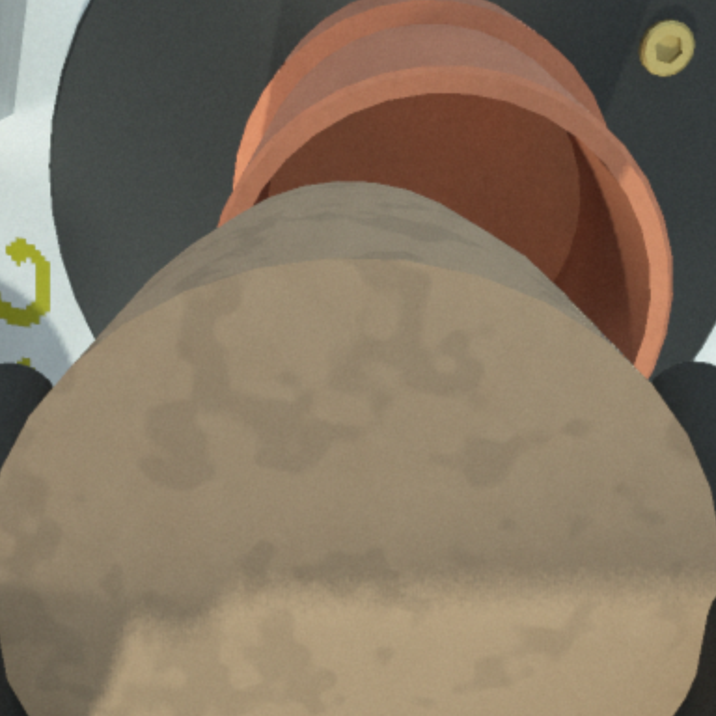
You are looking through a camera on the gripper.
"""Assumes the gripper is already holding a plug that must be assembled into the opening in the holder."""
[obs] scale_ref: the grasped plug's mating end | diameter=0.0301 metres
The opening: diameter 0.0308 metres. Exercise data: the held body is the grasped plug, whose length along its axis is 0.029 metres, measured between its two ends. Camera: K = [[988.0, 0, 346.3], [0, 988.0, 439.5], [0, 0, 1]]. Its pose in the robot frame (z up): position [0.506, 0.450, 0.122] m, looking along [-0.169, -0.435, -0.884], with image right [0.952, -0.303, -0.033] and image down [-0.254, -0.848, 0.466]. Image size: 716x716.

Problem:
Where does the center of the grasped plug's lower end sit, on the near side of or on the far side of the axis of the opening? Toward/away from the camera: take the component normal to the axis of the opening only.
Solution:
far side
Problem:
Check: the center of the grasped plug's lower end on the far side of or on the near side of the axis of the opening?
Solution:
far side
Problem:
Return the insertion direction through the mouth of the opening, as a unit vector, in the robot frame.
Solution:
[0.00, 0.00, -1.00]
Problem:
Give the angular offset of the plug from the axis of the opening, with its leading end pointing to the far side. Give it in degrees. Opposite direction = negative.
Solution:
2
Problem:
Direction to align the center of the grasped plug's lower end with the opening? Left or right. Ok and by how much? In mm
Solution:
6.5 mm right
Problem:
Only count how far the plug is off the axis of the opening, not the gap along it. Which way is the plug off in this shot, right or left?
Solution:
It's off to the left.
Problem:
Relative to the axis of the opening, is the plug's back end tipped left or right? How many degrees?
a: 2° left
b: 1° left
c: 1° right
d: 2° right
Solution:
d
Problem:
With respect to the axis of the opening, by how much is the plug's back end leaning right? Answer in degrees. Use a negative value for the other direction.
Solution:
2
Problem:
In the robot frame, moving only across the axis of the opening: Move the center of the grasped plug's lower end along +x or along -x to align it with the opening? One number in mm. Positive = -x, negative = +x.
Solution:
-6.8
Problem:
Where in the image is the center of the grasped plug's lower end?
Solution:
[348, 369]
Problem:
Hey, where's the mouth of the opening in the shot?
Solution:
[437, 312]
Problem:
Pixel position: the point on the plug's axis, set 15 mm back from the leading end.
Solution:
[349, 468]
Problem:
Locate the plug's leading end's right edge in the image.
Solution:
[534, 362]
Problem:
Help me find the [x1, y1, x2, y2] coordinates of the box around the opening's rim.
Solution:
[229, 95, 650, 491]
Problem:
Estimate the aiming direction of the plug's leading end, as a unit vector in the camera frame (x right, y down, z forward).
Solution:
[0.00, -0.44, 0.90]
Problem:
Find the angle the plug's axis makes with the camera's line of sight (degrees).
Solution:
22
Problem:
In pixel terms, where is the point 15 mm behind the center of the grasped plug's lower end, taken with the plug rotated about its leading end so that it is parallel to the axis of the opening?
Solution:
[340, 476]
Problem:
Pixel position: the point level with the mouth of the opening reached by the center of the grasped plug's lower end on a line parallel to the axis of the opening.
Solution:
[350, 342]
